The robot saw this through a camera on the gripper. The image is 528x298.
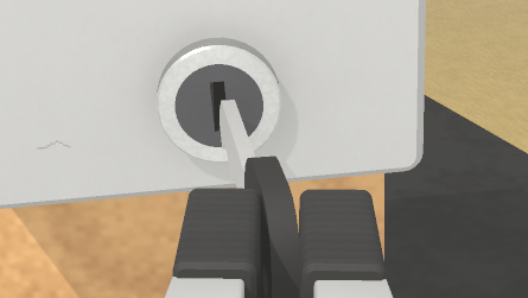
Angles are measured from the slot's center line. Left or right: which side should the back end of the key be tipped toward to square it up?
Left
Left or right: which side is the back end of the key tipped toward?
Right
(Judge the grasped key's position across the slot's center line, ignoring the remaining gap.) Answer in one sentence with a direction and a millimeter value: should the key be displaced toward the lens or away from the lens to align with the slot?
It should be displaced 1 mm toward the lens.
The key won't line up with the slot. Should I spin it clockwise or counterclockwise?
Spin it 4° counterclockwise.
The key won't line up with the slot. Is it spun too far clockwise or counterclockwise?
It's spun 4° too far clockwise.
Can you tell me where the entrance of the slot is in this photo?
(219, 106)
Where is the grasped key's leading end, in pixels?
(226, 117)
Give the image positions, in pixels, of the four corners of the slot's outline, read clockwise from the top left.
(209, 82), (224, 81), (228, 130), (214, 131)
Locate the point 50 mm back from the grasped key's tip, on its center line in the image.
(281, 289)
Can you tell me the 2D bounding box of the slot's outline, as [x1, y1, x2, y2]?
[209, 81, 228, 131]
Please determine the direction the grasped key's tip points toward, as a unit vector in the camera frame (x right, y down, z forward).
[-0.16, -0.47, 0.87]
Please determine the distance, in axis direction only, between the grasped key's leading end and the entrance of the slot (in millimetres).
2 mm
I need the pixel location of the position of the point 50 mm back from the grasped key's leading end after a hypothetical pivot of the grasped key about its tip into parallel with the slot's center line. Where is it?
(238, 292)
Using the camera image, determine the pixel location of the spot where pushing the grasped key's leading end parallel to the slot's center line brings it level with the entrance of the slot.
(225, 114)
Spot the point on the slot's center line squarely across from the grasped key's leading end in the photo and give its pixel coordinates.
(219, 110)
